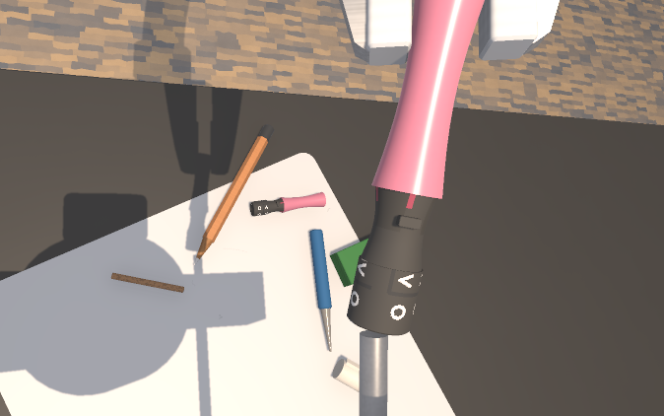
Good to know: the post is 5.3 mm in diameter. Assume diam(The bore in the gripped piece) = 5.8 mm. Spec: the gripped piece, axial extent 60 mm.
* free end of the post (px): (373, 333)
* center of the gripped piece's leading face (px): (377, 323)
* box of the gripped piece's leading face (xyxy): [346, 311, 408, 336]
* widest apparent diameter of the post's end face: 28 px
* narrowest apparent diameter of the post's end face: 8 px
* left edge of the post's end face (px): (359, 333)
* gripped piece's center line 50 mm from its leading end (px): (440, 37)
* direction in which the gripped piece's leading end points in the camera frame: [-0.18, 0.97, 0.14]
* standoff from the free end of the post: 3 mm
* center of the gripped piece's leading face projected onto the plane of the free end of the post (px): (377, 341)
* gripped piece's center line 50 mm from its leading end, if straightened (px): (379, 40)
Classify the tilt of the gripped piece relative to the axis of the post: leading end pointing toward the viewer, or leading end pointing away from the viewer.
away
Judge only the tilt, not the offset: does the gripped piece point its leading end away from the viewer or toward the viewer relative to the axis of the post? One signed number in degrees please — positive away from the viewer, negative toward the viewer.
2.9
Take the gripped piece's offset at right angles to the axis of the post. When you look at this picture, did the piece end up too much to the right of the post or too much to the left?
right
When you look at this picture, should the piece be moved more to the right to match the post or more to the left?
left
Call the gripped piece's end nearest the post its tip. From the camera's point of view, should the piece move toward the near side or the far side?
Toward the far side.
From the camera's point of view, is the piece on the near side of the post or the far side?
The near side.
